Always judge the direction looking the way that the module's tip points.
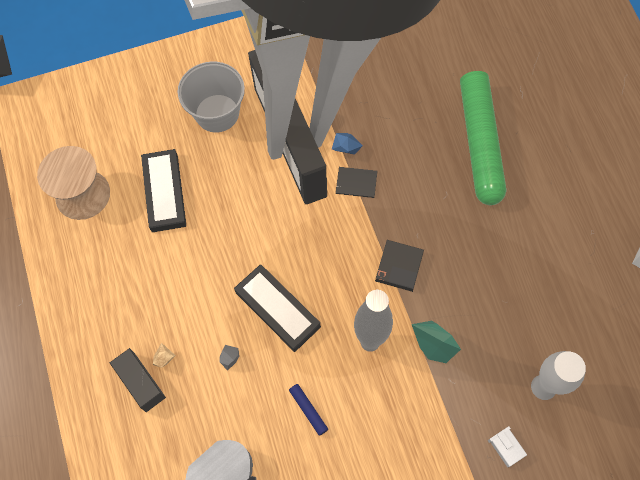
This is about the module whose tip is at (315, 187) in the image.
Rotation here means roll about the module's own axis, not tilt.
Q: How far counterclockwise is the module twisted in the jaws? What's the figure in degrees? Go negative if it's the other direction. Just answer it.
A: -10.0
